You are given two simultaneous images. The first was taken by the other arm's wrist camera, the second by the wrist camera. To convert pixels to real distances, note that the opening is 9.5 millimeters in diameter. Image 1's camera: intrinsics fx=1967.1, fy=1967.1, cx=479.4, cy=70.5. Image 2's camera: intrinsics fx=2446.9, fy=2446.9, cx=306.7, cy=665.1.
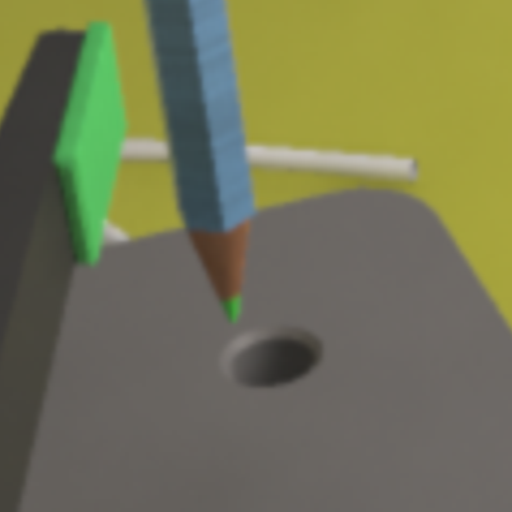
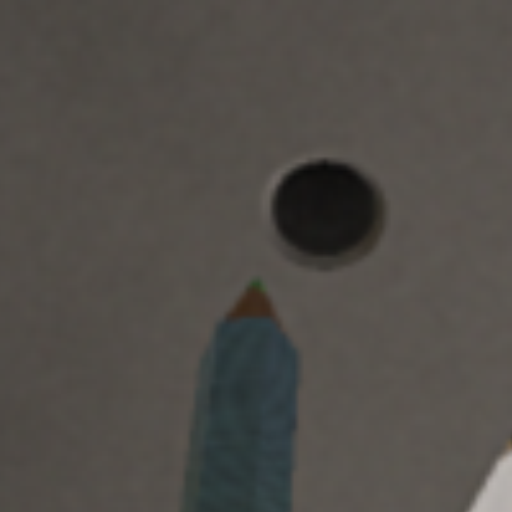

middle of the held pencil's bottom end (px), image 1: (232, 319)
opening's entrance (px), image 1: (271, 355)
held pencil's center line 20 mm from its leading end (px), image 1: (207, 156)
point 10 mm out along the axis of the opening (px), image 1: (260, 280)
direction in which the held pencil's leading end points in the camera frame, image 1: [0.07, 0.88, 0.46]
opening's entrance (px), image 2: (323, 213)
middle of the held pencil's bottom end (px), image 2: (256, 282)
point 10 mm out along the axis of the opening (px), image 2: (321, 264)
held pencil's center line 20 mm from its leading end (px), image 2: (245, 397)
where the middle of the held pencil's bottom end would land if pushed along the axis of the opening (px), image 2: (260, 236)
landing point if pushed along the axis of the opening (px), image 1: (243, 388)
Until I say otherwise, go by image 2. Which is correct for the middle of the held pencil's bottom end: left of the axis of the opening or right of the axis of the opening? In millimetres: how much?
5.5 mm left
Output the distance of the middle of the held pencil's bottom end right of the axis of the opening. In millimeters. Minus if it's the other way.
-5.5
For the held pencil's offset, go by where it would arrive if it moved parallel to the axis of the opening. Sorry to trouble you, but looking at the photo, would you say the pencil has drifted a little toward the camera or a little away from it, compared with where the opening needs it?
away
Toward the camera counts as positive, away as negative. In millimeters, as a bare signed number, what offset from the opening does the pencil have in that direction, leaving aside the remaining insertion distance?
-2.8
